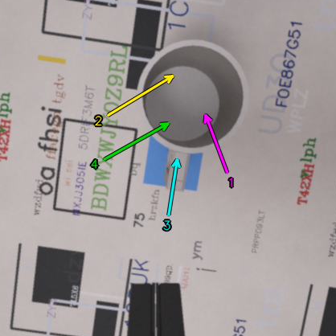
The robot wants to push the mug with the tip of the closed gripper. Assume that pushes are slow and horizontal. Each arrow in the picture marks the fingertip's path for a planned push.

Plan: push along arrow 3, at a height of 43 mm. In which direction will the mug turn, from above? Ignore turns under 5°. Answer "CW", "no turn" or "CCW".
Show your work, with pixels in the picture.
The push goes from (168, 214) to (177, 159).
In the picture, it goes mostly up.
The center of mass is at (184, 110).
The push's line passes through the center of mass.
Pushing up, through the center of mass, slides it with almost no turn.
Answer: no turn
